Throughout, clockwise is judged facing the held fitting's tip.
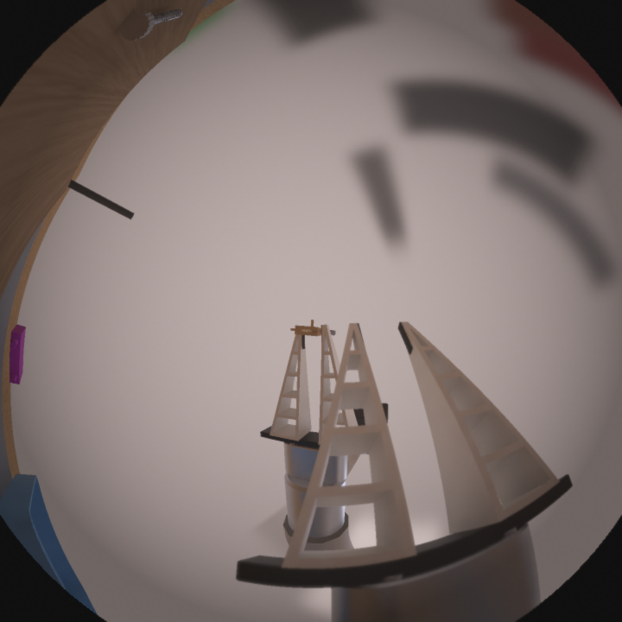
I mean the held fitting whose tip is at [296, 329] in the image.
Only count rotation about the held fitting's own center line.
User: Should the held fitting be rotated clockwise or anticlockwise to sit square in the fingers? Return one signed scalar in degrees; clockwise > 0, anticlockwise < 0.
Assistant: -6.5
